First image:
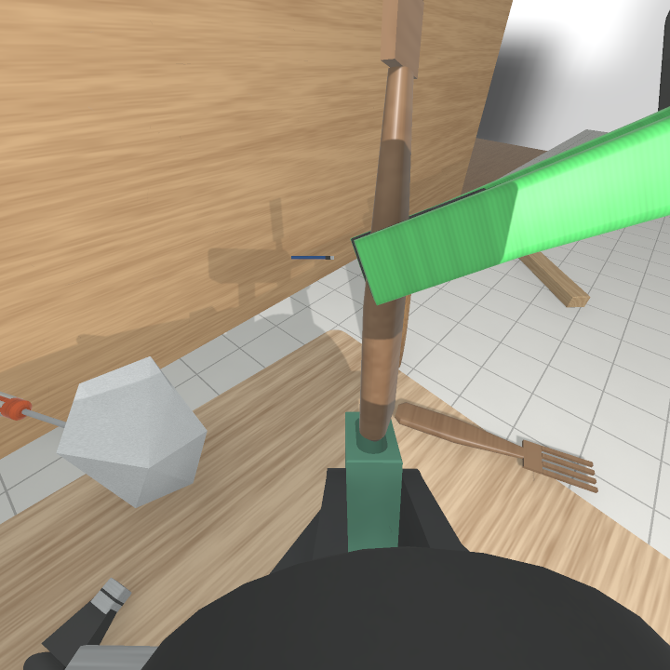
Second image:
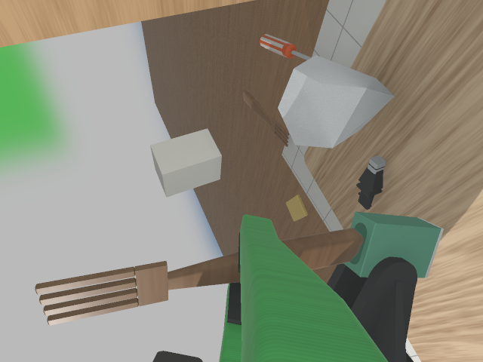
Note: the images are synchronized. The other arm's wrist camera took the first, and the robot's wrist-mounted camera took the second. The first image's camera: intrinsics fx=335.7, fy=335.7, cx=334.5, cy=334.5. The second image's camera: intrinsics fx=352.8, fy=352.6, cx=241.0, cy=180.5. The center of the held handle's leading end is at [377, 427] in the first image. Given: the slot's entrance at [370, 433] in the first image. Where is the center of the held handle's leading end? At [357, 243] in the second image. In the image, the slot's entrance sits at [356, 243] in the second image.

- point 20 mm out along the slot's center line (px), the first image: [372, 364]
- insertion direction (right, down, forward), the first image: [0.01, 0.96, 0.29]
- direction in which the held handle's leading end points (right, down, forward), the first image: [0.01, 0.87, 0.50]
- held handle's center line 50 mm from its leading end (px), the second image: [242, 266]
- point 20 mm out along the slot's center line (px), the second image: [316, 241]
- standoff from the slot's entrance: 1 mm
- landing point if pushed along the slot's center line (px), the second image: [360, 243]
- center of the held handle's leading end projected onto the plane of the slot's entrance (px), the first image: [376, 431]
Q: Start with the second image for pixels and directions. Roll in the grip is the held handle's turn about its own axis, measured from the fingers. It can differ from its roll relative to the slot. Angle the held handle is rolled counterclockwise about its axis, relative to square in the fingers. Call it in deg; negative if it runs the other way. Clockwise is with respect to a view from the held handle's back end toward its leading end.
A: -20
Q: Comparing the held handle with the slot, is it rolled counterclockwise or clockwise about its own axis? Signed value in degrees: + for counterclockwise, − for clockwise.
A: -20
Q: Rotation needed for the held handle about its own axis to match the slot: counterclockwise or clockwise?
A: counterclockwise
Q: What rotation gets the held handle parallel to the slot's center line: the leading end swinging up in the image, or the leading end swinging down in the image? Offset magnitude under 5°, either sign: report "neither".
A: down
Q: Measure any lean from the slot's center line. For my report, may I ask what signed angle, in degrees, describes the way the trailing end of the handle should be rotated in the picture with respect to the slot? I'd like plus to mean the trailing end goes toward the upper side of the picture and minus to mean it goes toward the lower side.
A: +12°
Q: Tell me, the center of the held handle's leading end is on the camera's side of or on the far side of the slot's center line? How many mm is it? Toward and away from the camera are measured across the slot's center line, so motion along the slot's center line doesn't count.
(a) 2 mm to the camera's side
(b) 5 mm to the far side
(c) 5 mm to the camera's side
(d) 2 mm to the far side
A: a
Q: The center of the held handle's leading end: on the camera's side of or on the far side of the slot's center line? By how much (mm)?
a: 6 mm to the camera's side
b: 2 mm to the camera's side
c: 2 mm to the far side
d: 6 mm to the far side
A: b
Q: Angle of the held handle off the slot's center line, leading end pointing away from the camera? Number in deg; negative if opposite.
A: -5
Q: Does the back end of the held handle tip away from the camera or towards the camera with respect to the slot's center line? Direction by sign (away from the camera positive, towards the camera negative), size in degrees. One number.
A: 5
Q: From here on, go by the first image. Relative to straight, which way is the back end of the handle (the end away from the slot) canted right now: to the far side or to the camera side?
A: Camera side
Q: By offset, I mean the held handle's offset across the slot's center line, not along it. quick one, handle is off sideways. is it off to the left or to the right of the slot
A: to the right
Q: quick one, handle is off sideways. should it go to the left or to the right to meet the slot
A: to the left
